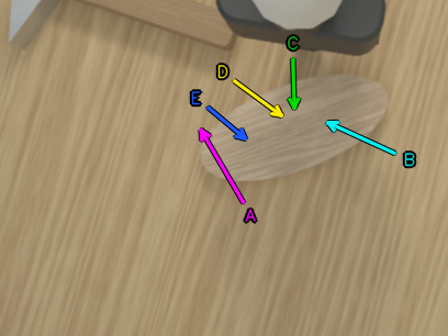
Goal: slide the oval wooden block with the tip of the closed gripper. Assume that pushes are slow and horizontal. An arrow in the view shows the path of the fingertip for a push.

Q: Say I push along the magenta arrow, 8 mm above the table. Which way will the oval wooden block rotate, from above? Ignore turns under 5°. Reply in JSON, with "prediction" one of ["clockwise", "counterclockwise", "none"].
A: {"prediction": "clockwise"}
